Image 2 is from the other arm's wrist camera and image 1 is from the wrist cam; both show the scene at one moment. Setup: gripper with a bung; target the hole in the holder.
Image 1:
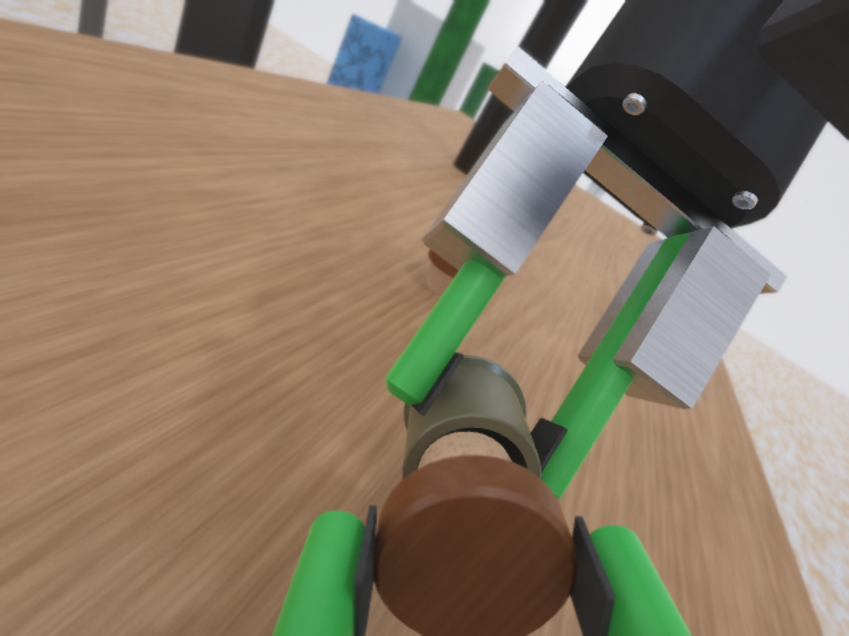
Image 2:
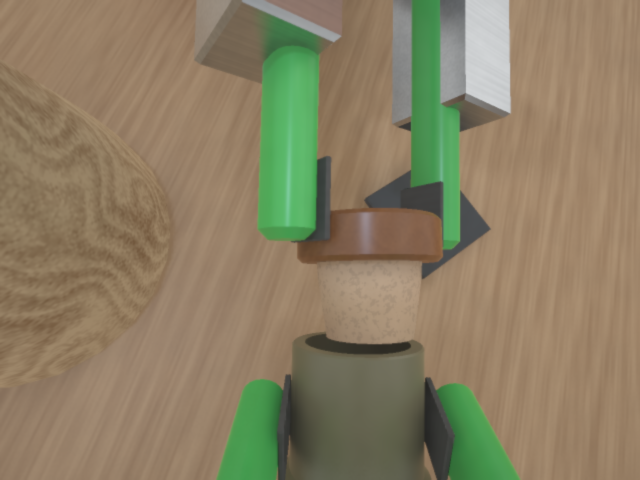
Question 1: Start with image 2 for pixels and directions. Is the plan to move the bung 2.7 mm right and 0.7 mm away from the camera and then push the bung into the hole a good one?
No. That move goes the wrong way. Move the bung 2.7 mm left and 0.7 mm away from the camera. Then slide it straight in.
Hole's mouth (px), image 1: (471, 477)
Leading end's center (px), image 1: (465, 472)
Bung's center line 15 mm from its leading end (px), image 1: (470, 524)
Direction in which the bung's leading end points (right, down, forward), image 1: [0.02, -0.33, 0.95]
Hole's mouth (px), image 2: (357, 342)
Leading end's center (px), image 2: (369, 336)
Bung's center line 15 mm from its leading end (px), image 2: (368, 268)
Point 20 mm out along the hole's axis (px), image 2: (358, 253)
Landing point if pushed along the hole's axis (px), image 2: (369, 343)
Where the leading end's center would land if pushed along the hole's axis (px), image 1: (464, 467)
